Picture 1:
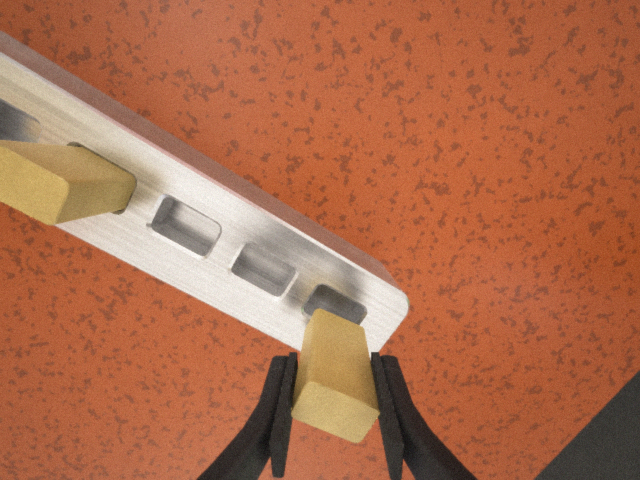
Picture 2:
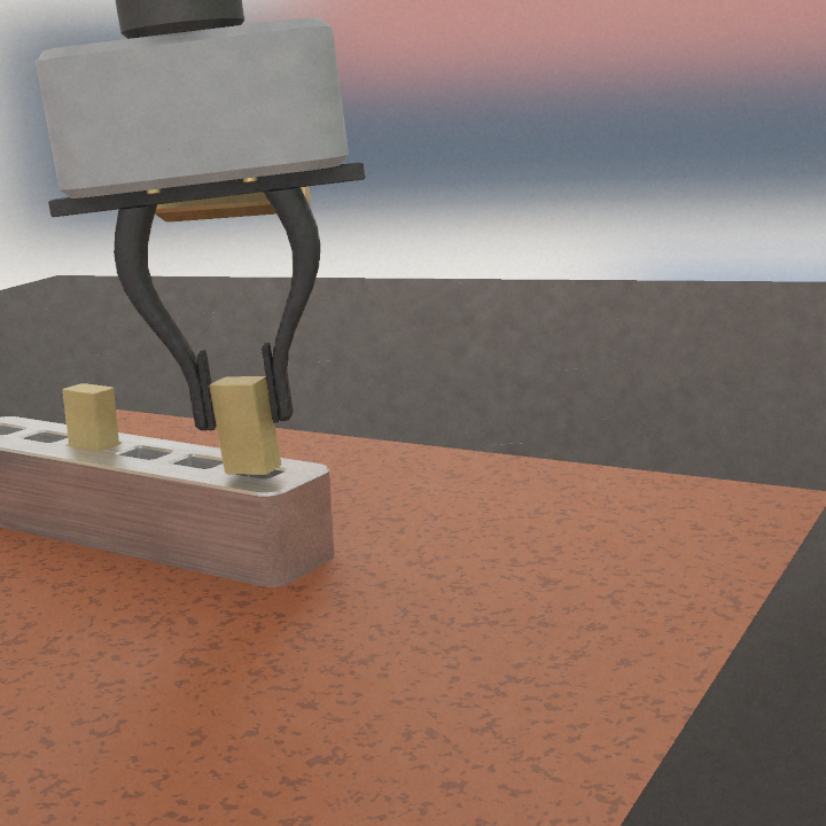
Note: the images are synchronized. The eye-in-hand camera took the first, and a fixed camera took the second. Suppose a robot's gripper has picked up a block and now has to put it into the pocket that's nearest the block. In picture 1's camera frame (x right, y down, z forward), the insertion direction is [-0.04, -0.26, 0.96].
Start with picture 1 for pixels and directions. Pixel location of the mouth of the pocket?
(334, 311)

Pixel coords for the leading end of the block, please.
(334, 330)

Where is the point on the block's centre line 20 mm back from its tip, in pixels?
(334, 369)

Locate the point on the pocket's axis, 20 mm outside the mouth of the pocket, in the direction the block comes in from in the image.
(340, 344)

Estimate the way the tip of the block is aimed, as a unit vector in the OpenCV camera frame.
[0.05, -0.28, 0.96]

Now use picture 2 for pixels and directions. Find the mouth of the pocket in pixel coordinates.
(256, 470)

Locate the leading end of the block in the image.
(253, 469)

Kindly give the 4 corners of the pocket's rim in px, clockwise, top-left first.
(225, 471), (246, 462), (287, 469), (266, 478)

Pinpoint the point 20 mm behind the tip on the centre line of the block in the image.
(244, 419)

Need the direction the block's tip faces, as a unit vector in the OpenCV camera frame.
[0.13, 0.96, 0.26]

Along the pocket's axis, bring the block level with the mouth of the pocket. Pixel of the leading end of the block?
(253, 475)

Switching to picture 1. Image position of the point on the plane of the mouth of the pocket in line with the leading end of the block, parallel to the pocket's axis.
(333, 326)

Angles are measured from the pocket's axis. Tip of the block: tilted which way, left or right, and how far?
5° to the right

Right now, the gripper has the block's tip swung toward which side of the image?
Right

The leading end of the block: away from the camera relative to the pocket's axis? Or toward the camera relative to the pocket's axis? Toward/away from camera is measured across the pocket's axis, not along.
Away

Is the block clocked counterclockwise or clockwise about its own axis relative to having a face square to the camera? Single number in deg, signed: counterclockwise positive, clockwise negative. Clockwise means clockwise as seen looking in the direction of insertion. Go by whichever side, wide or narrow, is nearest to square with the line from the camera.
-26

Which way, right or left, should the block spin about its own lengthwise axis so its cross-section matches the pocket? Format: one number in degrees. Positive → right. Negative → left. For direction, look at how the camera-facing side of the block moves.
+8

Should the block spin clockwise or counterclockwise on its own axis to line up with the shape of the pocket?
Clockwise

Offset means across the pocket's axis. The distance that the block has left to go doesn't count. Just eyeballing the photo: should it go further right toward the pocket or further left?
It should go further right.

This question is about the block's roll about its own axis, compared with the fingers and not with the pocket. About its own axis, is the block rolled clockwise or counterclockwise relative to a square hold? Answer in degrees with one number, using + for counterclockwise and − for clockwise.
-26
